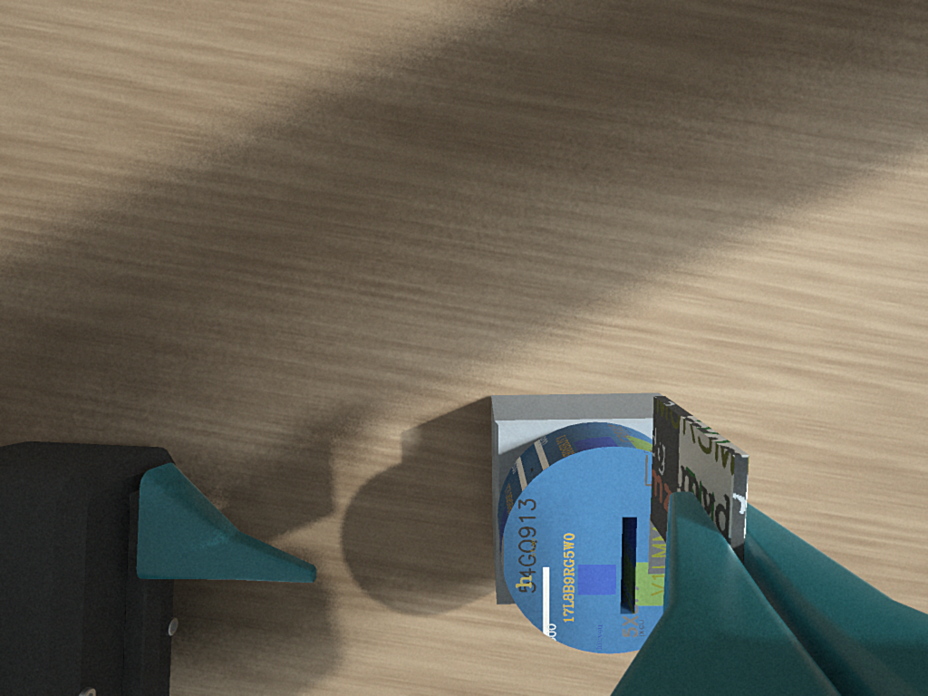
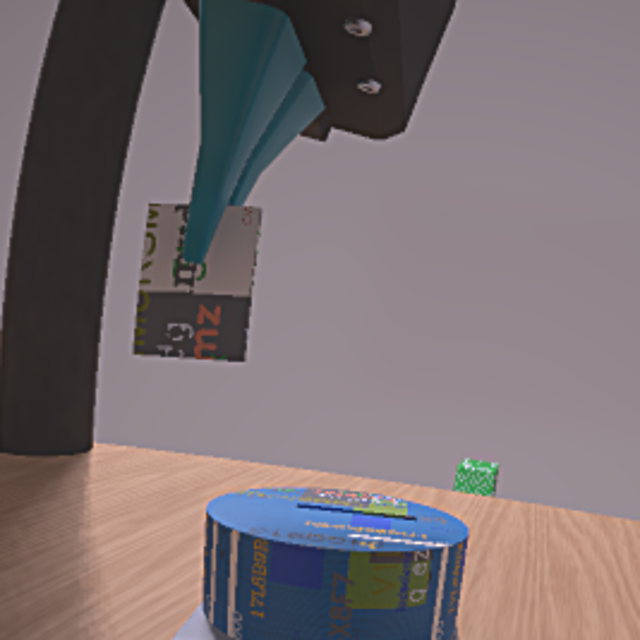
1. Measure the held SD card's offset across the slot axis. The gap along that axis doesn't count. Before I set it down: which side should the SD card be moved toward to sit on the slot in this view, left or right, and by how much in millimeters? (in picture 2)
Right, 38.0 millimeters
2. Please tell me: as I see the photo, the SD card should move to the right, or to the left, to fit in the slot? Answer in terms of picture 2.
To the right
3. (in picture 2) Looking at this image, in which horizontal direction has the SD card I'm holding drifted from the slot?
To the left.
